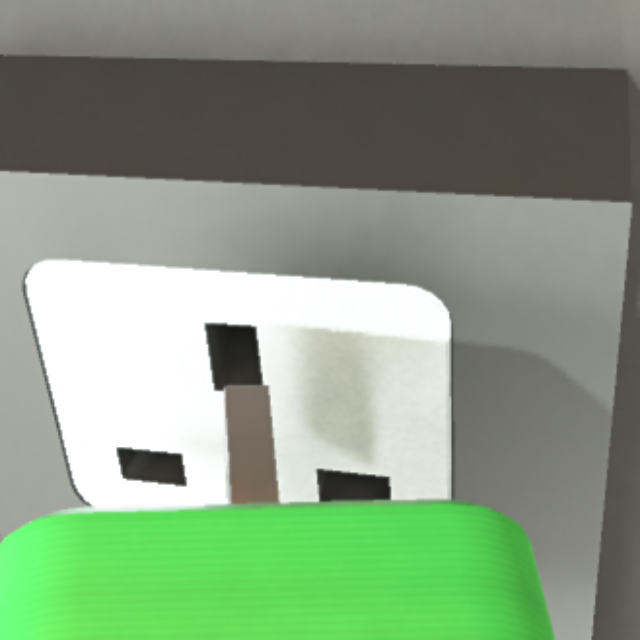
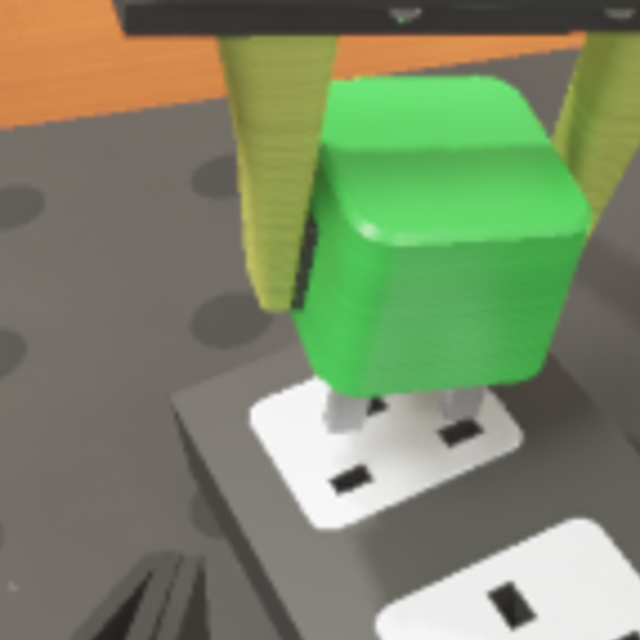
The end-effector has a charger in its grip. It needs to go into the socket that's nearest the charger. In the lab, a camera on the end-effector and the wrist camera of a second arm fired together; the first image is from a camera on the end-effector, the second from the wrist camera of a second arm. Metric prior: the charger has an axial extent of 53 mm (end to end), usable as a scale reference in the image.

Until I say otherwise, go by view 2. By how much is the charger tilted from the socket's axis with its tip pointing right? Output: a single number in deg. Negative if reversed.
-17

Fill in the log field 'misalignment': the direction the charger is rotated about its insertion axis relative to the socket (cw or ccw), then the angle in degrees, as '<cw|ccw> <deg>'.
cw 8

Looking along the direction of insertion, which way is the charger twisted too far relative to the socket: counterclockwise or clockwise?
clockwise

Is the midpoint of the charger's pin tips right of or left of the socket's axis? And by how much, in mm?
1.3 mm right

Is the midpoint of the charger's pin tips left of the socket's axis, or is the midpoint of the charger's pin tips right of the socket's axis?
right

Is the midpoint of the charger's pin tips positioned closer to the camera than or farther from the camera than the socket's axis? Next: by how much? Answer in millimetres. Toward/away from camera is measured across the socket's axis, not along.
2.6 mm farther

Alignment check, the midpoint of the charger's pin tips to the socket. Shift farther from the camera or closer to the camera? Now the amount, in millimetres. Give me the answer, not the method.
2.6 mm closer

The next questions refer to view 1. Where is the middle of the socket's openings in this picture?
(241, 413)

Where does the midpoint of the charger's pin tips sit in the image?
(243, 458)

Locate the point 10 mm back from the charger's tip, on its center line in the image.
(249, 550)

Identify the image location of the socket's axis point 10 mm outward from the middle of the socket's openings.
(218, 488)

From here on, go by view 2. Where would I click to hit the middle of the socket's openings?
(383, 423)

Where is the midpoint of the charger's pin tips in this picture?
(384, 382)

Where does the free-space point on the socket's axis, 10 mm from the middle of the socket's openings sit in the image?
(377, 384)

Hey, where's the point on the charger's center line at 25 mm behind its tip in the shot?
(410, 280)

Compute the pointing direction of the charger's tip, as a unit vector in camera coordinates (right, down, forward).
[-0.22, 0.75, 0.63]

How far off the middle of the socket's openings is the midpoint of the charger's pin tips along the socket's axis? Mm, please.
7.7 mm

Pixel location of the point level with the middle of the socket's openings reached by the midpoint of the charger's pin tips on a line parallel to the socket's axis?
(388, 412)

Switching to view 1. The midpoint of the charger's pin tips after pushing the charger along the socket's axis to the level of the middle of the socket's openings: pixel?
(259, 401)

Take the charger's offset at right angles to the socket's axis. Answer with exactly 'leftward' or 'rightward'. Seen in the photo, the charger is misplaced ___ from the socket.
rightward
